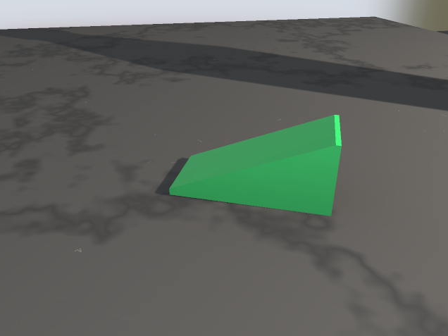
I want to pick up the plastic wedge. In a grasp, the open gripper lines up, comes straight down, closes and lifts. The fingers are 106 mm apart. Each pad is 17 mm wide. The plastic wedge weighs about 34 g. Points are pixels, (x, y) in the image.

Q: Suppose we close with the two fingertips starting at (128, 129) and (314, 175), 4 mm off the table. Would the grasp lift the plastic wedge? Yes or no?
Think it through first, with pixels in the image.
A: Way in: a finger hits the plastic wedge at (331, 117).
Answer: No
